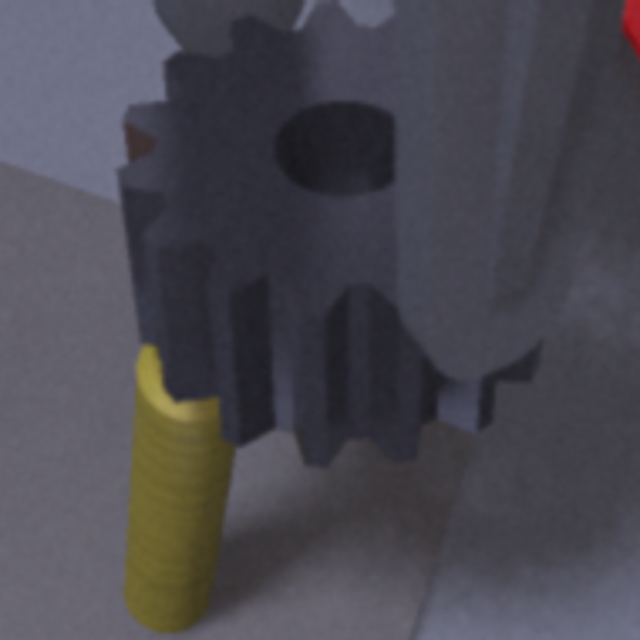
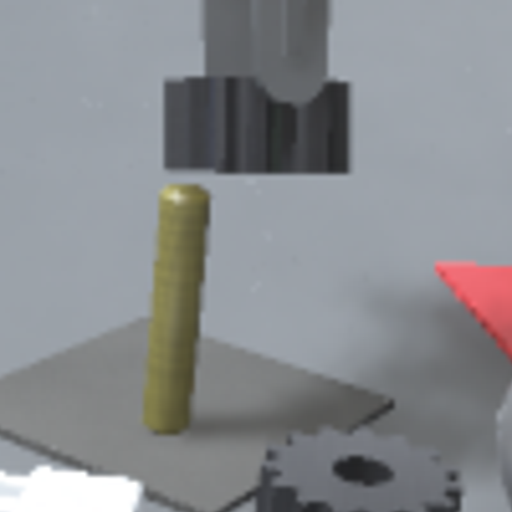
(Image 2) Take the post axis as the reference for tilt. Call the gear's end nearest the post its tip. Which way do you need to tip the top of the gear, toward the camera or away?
toward
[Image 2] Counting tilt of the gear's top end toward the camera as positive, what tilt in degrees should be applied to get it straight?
14°
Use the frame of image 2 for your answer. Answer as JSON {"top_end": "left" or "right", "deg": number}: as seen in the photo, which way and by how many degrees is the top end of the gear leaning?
{"top_end": "left", "deg": 4}
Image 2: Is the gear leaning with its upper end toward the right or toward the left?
Its upper end is leaning toward the left.
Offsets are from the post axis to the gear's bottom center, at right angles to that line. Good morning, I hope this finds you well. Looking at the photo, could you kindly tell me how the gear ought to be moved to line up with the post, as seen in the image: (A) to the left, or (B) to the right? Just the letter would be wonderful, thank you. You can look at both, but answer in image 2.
A
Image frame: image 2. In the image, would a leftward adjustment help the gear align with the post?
Yes
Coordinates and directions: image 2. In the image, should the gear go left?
Yes
